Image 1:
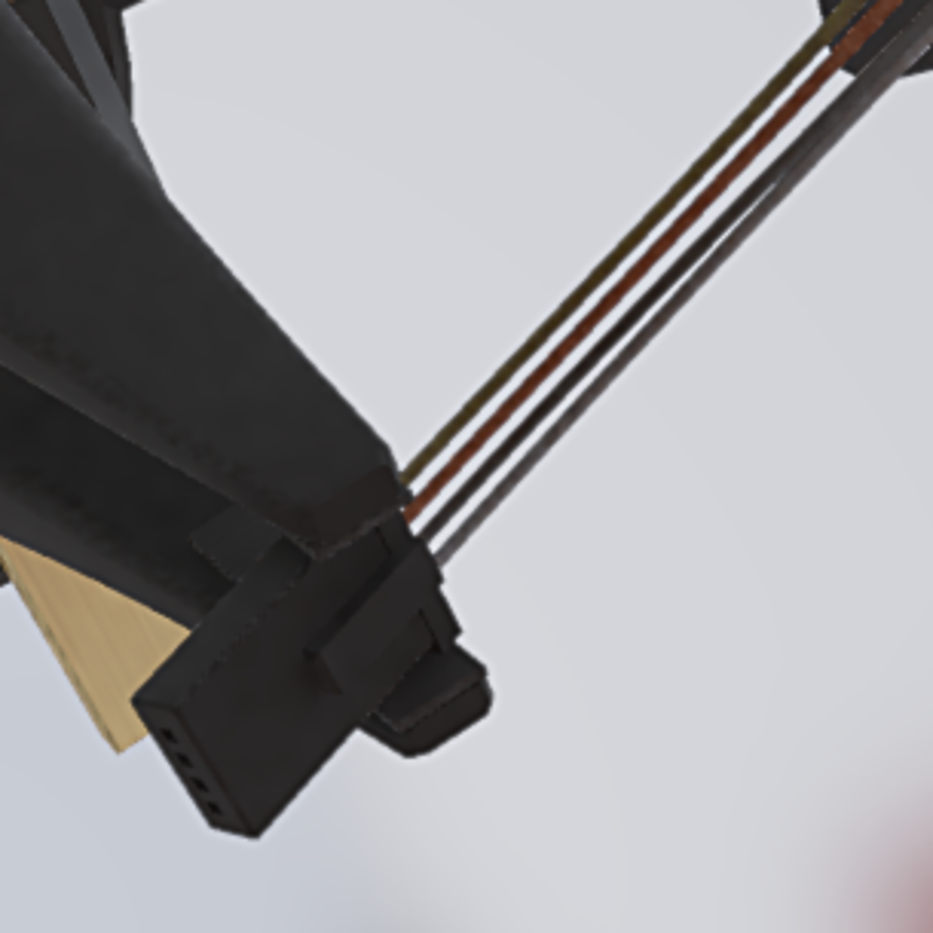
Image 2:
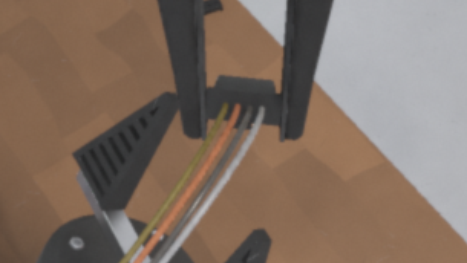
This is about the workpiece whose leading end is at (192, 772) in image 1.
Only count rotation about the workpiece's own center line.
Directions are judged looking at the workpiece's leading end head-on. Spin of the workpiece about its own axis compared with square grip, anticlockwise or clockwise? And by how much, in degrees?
anticlockwise, 5°
